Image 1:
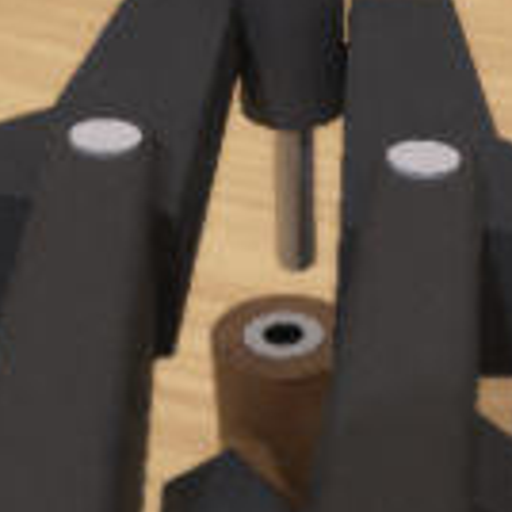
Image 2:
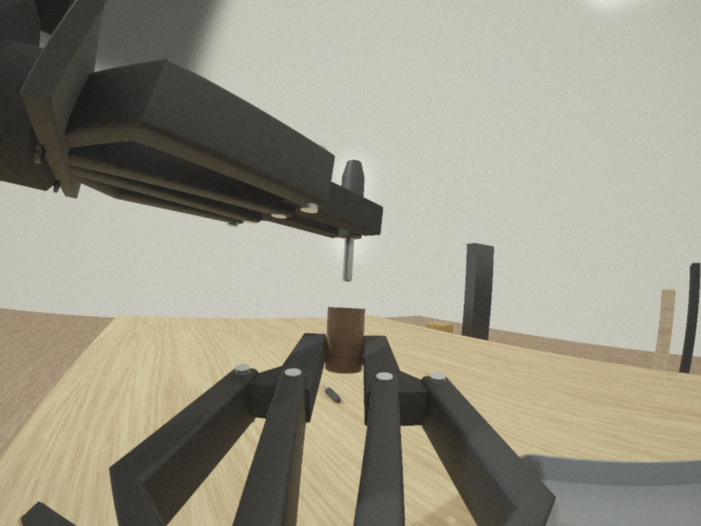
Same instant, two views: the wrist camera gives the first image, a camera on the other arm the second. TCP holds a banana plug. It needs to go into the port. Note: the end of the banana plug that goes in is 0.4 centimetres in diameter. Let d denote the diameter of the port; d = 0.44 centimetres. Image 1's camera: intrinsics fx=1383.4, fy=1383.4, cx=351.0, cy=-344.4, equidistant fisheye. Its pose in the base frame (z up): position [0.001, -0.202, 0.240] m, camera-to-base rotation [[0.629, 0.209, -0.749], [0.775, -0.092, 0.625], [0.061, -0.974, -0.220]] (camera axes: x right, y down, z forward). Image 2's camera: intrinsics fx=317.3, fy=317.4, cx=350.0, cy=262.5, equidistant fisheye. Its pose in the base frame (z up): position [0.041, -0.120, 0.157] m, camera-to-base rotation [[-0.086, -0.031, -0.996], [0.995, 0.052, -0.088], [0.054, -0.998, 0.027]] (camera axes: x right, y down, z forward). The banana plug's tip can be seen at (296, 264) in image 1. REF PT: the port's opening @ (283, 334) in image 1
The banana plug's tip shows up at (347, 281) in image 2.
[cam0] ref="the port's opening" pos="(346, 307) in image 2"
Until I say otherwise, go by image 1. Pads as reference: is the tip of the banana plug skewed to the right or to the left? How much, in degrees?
Right, 3.2°
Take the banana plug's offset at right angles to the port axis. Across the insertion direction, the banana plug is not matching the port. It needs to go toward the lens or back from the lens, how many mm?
Back from the lens, 2 mm.
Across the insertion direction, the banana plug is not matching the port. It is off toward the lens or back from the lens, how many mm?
Toward the lens, 2 mm.
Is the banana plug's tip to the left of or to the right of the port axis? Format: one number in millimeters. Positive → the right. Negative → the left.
2
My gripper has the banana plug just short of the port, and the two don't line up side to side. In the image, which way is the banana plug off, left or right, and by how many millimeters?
Right, 2 mm
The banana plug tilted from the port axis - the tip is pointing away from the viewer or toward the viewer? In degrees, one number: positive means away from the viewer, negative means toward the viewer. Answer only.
0.3
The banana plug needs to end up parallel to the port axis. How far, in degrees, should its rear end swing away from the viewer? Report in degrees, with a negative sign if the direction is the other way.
0.3
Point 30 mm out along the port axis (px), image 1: (271, 81)
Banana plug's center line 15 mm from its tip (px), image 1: (293, 134)
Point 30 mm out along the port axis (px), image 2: (350, 235)
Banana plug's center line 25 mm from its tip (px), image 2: (350, 220)
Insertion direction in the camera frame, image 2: [-0.05, 0.99, -0.14]
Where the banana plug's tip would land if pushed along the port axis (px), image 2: (345, 307)
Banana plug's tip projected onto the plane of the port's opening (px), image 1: (300, 347)
